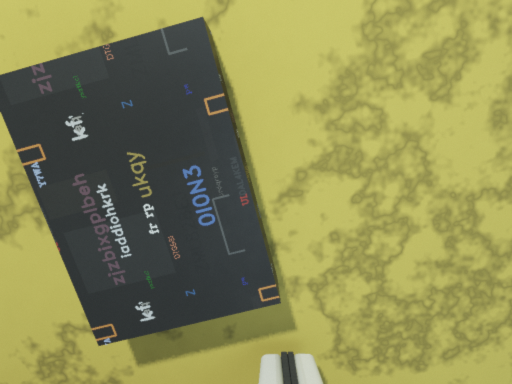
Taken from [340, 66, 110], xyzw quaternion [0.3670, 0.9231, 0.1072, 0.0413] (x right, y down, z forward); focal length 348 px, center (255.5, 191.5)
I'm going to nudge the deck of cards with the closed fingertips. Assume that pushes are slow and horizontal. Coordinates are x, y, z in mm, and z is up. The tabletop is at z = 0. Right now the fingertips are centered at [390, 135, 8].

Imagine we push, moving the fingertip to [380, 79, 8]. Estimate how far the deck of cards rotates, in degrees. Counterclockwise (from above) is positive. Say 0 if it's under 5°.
0

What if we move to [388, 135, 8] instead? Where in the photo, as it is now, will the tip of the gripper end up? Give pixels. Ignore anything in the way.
[291, 362]
